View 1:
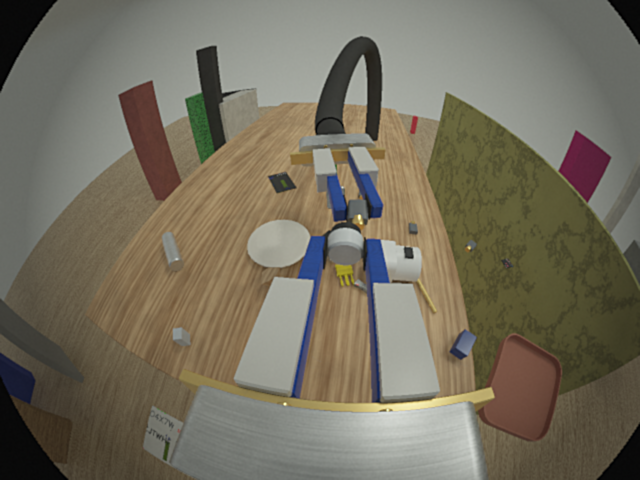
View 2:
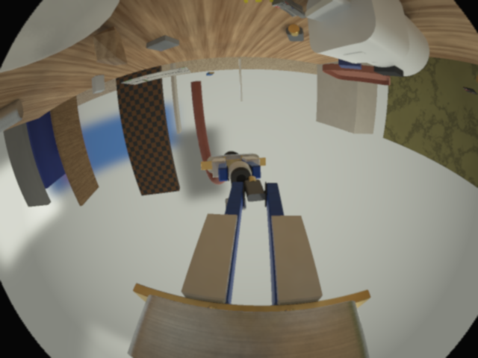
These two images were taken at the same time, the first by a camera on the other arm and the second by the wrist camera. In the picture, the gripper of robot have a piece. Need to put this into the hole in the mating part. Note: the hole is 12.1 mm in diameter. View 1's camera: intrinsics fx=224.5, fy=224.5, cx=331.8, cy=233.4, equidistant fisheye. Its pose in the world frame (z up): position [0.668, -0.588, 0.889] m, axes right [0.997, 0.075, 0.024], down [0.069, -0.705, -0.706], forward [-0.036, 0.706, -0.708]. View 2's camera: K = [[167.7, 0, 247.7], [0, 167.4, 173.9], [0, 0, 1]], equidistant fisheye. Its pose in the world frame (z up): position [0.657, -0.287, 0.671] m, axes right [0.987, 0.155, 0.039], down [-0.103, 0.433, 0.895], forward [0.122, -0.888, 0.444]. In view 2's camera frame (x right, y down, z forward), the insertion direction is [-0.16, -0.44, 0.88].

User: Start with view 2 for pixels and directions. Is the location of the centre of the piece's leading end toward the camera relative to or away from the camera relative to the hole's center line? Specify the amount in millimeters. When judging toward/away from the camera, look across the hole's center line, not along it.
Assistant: Toward, 1 mm
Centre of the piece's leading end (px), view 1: (357, 227)
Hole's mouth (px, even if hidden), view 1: (345, 232)
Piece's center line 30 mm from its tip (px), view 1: (357, 203)
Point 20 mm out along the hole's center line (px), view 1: (346, 216)
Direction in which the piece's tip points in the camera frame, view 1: [-0.07, 0.78, -0.62]
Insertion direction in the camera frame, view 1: [-0.08, 0.71, -0.70]
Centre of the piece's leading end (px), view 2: (251, 180)
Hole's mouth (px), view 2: (241, 179)
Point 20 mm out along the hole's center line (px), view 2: (243, 188)
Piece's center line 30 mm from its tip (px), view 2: (256, 197)
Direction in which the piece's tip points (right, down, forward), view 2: [-0.15, -0.53, 0.83]
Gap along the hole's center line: 11 mm
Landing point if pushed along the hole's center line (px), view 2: (249, 175)
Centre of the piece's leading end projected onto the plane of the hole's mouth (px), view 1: (357, 236)
